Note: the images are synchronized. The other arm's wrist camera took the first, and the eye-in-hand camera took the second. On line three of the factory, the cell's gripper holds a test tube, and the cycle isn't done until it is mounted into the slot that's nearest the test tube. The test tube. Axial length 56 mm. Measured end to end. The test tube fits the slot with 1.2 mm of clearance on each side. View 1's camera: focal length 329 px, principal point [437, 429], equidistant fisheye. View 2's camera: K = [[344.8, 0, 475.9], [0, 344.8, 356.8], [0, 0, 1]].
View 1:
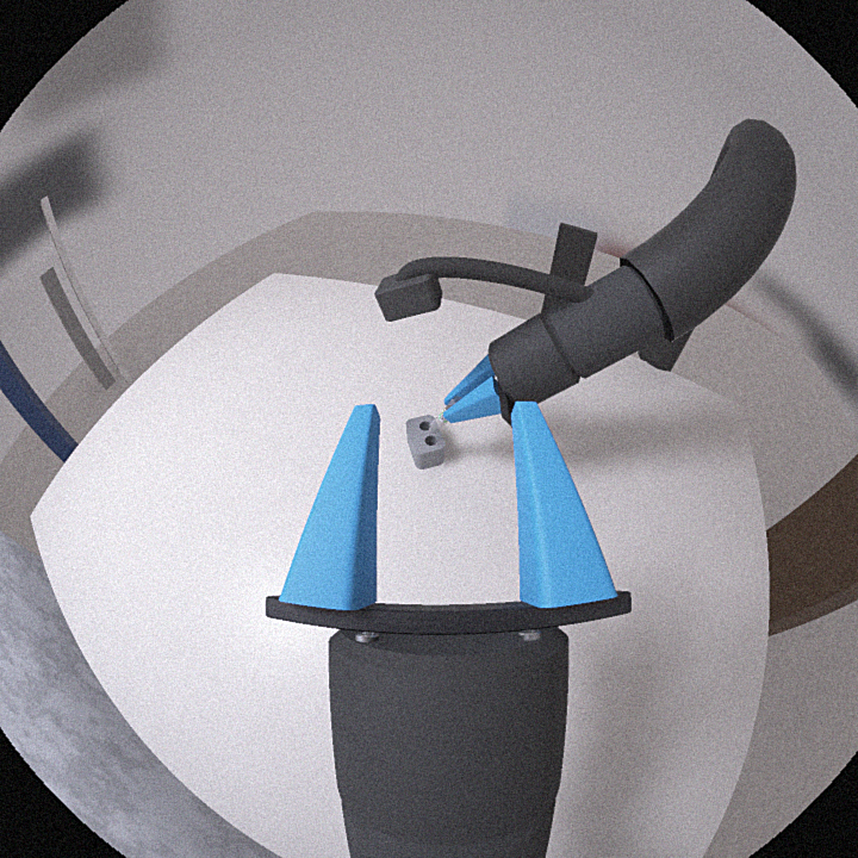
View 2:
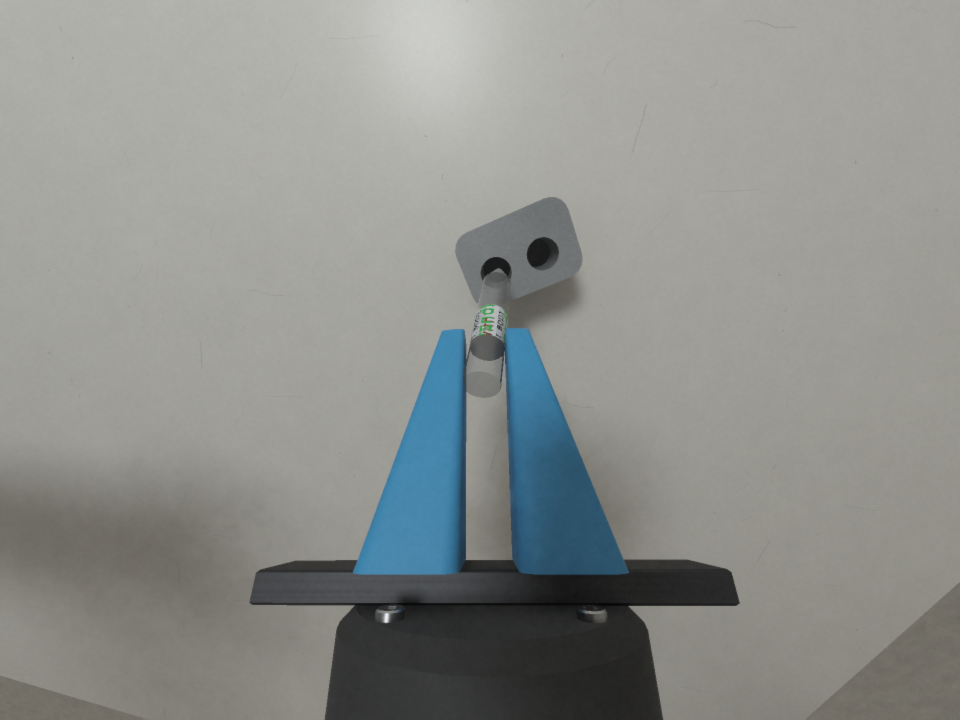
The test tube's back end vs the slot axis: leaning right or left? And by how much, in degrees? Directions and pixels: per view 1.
25.7° right
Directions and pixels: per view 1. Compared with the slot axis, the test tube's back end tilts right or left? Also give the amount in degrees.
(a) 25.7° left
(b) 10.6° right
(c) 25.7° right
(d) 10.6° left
c
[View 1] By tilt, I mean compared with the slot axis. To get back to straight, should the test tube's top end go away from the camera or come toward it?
Away
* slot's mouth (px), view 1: [431, 440]
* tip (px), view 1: [429, 433]
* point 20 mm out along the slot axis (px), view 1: [431, 427]
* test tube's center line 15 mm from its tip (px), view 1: [436, 425]
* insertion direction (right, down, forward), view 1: [-0.02, 0.63, 0.77]
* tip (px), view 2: [498, 271]
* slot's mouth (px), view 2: [496, 273]
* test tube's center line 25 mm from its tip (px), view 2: [492, 312]
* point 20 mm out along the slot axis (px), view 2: [495, 277]
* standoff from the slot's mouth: 10.3 mm
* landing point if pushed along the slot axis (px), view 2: [498, 269]
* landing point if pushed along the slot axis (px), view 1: [429, 439]
